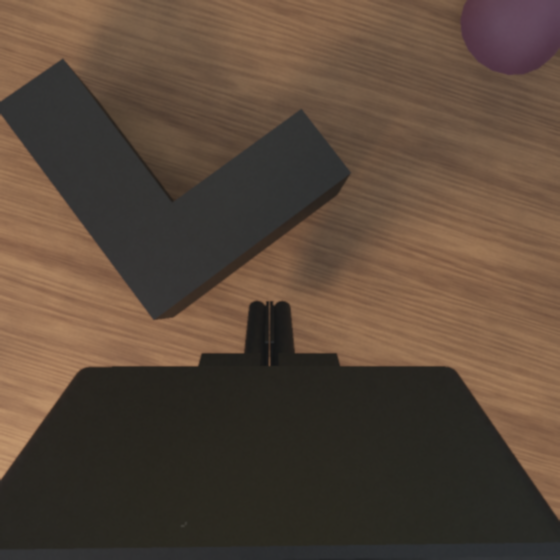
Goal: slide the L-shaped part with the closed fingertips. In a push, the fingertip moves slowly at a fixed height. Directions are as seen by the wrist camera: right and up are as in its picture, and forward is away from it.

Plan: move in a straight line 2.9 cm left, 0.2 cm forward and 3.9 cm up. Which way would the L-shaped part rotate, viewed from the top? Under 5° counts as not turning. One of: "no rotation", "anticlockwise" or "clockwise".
no rotation
